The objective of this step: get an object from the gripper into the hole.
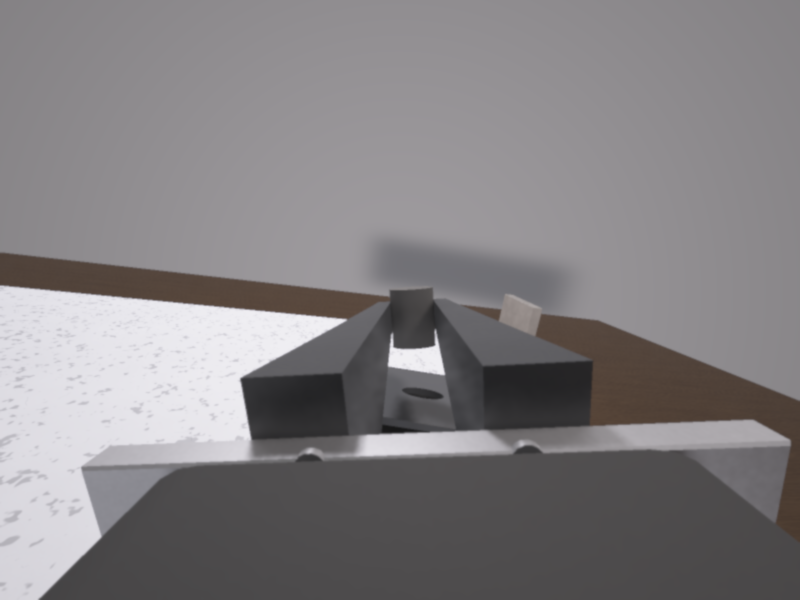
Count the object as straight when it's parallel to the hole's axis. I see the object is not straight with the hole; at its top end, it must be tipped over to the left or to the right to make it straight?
It must be tipped to the right.
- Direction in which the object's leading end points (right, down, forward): [0.06, 0.99, 0.16]
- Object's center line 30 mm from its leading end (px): [411, 293]
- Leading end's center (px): [414, 346]
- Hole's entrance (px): [422, 393]
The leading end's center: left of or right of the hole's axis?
Left
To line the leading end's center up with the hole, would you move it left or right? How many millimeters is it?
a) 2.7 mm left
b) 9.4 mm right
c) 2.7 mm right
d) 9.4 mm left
b
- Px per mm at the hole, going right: 1.7
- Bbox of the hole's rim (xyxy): [402, 387, 443, 399]
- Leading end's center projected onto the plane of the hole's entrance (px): [406, 391]
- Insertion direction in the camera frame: [-0.15, 0.97, 0.19]
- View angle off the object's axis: 70.3 degrees
